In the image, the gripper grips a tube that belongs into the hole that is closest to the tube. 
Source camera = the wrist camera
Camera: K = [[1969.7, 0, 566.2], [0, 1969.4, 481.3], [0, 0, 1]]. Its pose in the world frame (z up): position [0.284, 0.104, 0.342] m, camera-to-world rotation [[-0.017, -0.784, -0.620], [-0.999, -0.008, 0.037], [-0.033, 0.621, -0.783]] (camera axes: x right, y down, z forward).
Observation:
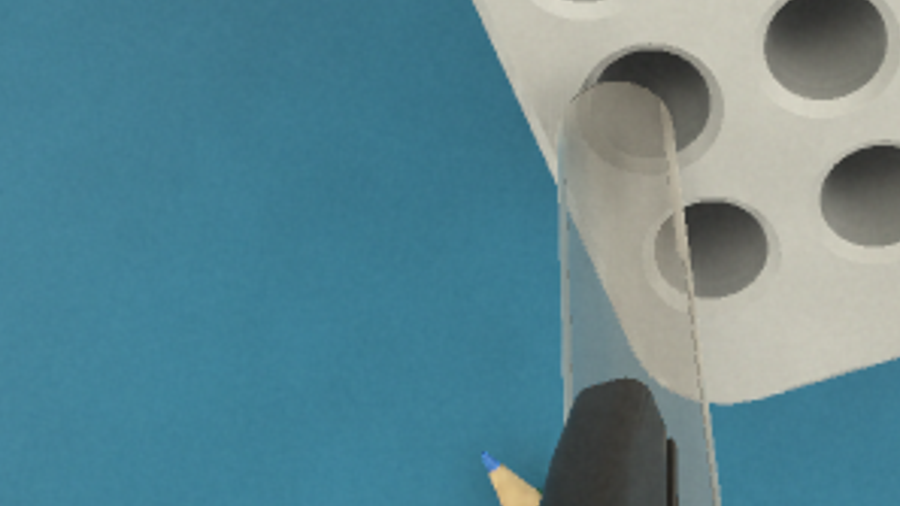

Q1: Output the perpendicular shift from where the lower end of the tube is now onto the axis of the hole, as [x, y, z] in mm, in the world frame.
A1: [1.2, -4.0, 0.0]

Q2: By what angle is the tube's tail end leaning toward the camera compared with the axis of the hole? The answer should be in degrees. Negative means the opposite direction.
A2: 1

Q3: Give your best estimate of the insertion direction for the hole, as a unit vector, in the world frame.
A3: [0.00, 0.00, -1.00]

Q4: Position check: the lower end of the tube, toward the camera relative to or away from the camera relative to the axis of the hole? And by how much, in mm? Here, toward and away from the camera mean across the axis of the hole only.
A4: Away, 1.3 mm

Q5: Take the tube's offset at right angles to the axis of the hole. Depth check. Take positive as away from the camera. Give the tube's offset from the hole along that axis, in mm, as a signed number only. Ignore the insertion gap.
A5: +1.3

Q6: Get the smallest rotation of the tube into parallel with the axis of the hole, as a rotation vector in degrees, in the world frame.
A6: [-3, -1, 0]

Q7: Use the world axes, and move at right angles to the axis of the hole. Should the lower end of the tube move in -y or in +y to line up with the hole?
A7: -y

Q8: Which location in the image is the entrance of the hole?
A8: (650, 110)

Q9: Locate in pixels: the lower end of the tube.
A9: (614, 130)

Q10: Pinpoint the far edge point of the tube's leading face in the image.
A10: (614, 177)

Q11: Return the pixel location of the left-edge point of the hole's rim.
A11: (590, 110)

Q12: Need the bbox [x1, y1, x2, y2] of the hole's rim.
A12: [590, 55, 710, 164]

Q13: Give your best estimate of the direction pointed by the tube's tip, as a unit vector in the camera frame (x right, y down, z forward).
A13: [-0.02, -0.61, 0.79]

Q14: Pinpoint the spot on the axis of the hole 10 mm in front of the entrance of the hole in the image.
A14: (650, 153)

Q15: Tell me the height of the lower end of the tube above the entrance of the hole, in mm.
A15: 2.4 mm

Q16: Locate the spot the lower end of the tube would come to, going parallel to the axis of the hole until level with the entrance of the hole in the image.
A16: (615, 120)
